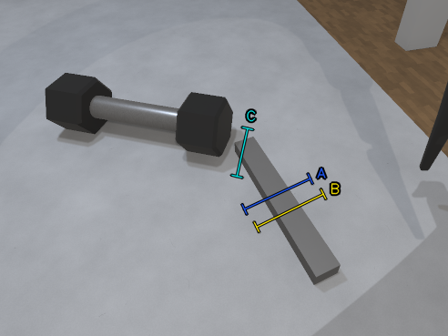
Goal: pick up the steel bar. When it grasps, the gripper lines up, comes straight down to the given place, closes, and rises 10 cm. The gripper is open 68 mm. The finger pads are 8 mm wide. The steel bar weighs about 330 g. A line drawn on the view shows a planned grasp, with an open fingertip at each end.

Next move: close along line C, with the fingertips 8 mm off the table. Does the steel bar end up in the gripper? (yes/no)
no
